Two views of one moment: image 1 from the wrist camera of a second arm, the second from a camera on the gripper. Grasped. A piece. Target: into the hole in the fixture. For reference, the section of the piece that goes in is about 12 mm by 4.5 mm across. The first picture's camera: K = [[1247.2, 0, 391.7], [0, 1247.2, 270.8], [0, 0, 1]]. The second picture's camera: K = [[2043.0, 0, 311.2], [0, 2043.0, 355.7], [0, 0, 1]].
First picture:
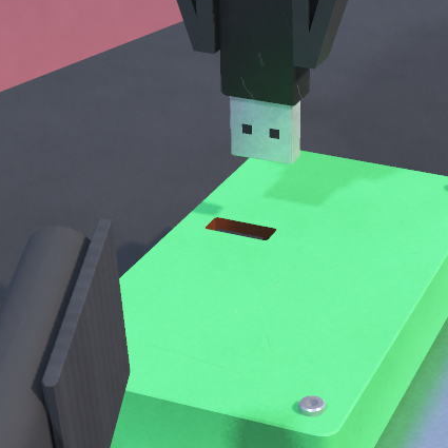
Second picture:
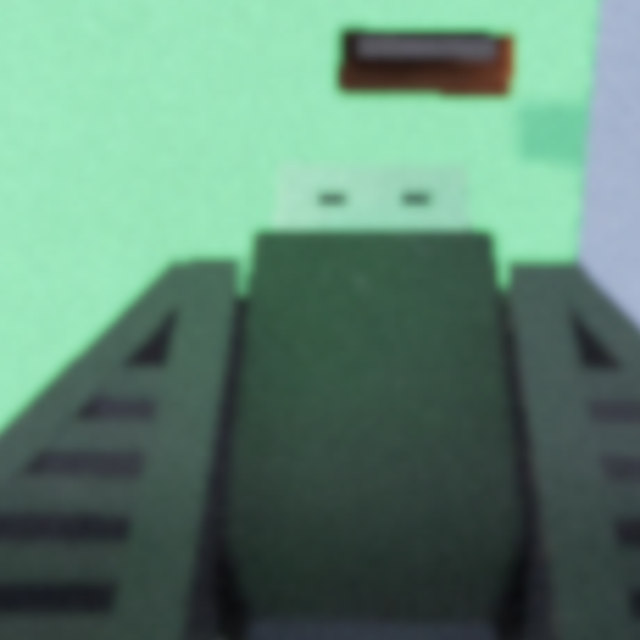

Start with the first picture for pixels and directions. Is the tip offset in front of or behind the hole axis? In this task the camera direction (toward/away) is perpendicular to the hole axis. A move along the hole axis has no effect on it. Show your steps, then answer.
The first picture: tip at (265, 155), hole at (240, 228)
The second picture: tip at (374, 193), hole at (426, 63)
Let g be the gap along the axis, d the offset away from the first picture's camera, and s the offset to the right in the first picture
s ≈ 4.7 mm
In the first picture it looks 13.4 mm out along the axis: 0.89 g + 0.46 d - 0.01 s = 13.4
In the second picture it looks 8.2 mm out along the axis: 0.36 g + 0.88 d + 0.3 s = 8.2
Solving: g = 14.1 mm, d = 1.9 mm
Answer: Behind
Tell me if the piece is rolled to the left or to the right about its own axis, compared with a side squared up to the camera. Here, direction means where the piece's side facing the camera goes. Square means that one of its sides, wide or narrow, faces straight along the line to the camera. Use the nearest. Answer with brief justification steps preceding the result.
Across its tip, its midline runs from (235, 150) to (296, 160)
Square to the camera, that would run from (232, 155) to (298, 155)
So it's rolled about 22° to the left
Answer: Left
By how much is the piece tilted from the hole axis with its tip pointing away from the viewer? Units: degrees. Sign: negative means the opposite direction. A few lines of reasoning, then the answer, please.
Tip at (265, 155)
20 mm back along its center line: (265, 51)
If it were straight, that would be at (265, 51)
The difference has a component of 0.0 px toward the viewer
At about 1.91 px/mm, that's 0.0 / 1.91 = 0.0 mm
Its tail end leans asin(0.0 / 20) = 0° that way
Answer: 0
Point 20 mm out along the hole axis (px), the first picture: (239, 129)
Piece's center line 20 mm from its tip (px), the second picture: (373, 341)
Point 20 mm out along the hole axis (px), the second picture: (432, 181)
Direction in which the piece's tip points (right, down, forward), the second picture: [0.03, -0.49, 0.87]
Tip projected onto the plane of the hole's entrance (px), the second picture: (374, 109)
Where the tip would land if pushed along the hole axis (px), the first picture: (265, 224)
